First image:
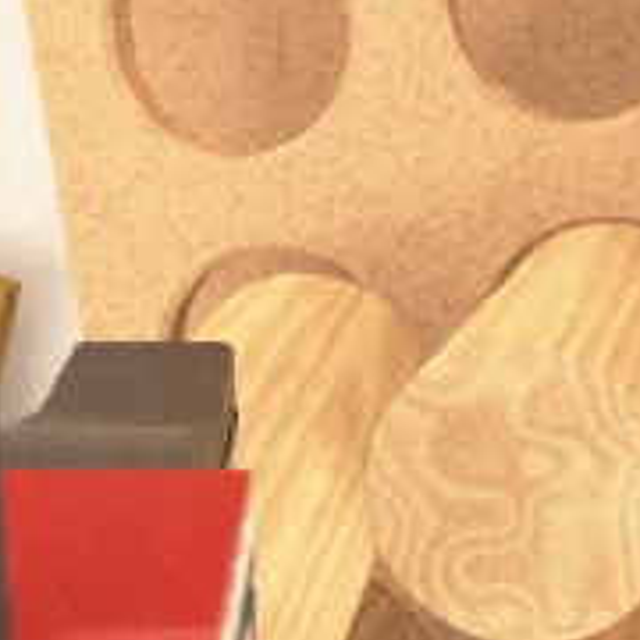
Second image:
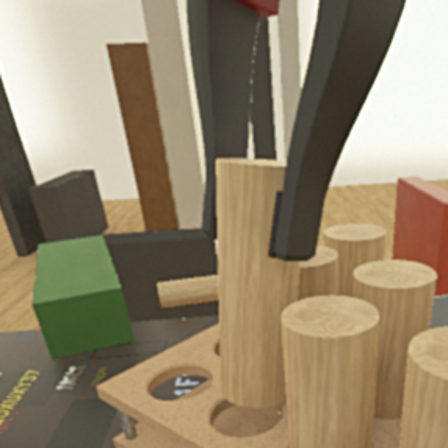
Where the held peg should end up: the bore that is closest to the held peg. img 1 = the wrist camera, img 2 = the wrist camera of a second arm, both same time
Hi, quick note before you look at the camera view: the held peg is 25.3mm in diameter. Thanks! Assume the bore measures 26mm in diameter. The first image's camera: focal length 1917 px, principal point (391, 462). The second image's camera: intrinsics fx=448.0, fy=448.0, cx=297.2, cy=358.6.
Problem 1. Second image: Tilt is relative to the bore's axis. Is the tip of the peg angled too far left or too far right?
Too far left
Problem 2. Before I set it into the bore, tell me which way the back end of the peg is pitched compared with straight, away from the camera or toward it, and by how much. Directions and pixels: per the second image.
Away from the camera by 3°
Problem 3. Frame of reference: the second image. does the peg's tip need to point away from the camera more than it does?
yes
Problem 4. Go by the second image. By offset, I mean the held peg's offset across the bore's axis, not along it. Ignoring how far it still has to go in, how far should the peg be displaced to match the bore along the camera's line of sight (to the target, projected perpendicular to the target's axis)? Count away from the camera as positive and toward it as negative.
-3.4 mm
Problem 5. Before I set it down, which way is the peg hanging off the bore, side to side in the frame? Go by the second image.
Right
